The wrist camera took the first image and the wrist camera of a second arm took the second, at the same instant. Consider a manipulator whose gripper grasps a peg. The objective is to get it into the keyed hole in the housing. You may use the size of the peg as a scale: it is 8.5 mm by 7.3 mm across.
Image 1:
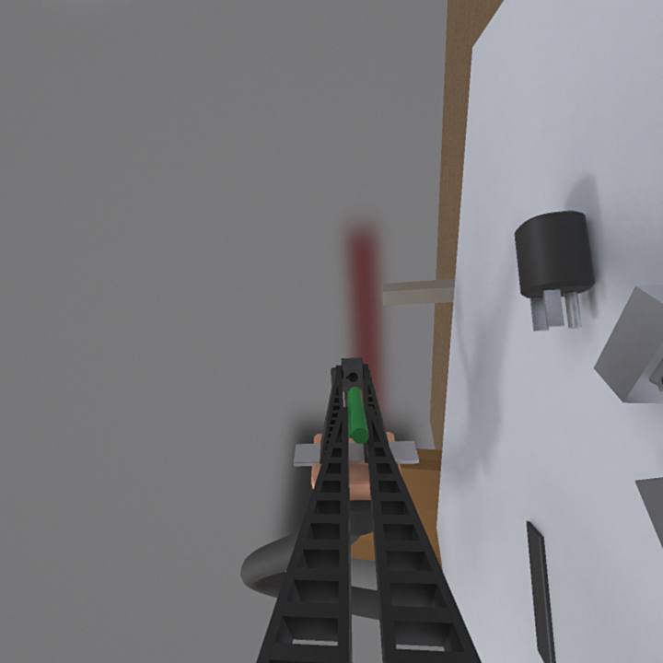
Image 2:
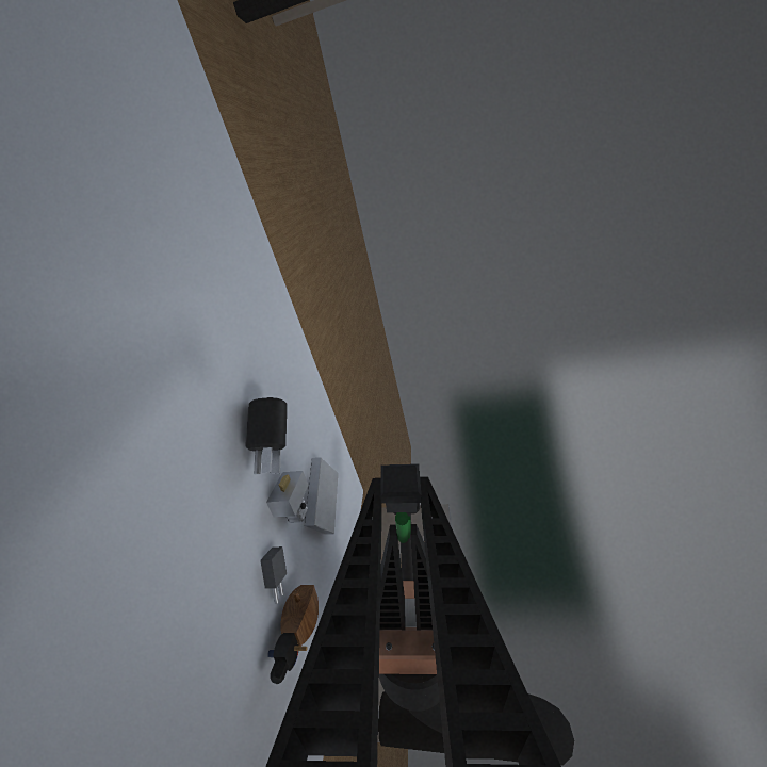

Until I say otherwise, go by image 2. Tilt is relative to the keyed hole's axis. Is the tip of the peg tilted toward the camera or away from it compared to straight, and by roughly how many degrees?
Toward the camera, 6°

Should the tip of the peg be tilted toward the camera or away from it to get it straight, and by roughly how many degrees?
Away from the camera, 6°
